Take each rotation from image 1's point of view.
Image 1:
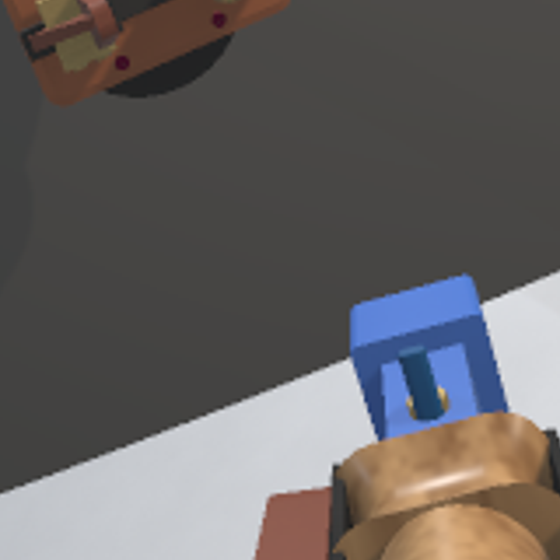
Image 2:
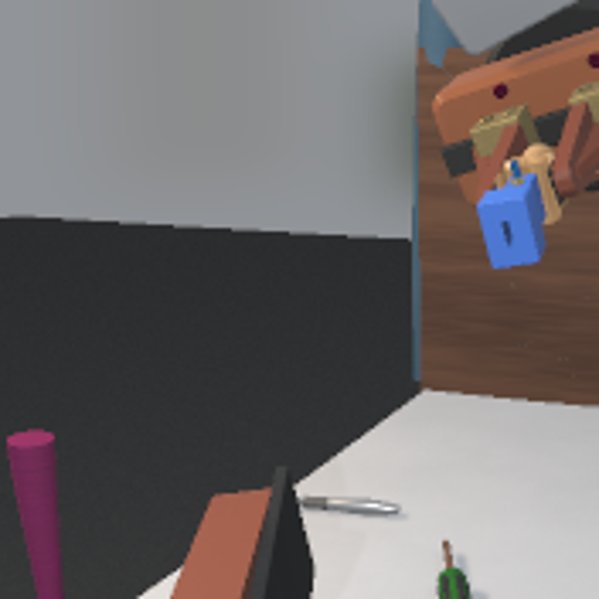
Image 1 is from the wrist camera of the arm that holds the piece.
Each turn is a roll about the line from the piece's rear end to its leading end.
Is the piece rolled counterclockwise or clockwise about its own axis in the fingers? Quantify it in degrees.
6.6 deg counterclockwise
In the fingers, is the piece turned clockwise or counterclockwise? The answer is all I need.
counterclockwise
